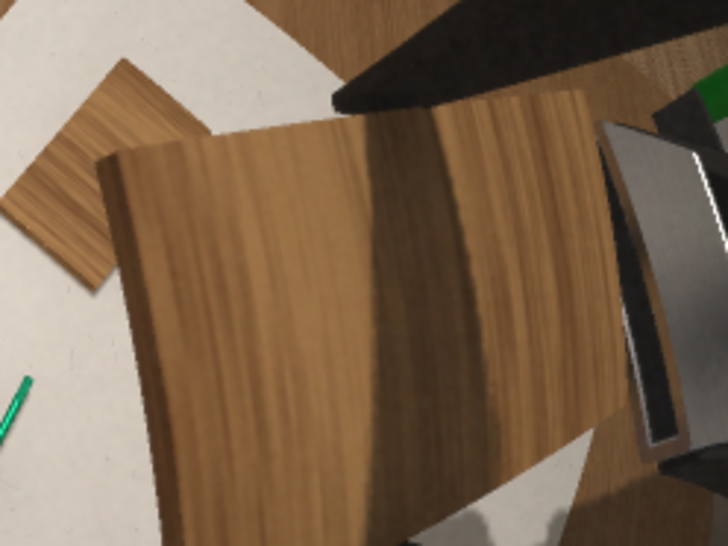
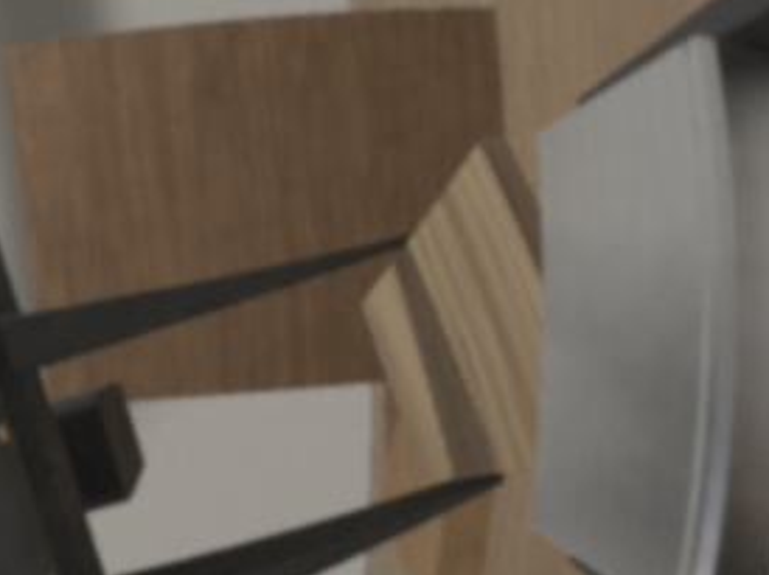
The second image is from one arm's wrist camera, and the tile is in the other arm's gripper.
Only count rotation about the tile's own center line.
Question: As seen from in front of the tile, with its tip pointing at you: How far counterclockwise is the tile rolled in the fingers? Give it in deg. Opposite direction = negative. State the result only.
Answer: -1
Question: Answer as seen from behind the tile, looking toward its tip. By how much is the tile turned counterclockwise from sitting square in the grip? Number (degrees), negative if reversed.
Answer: 1
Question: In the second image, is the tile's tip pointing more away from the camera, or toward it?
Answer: toward
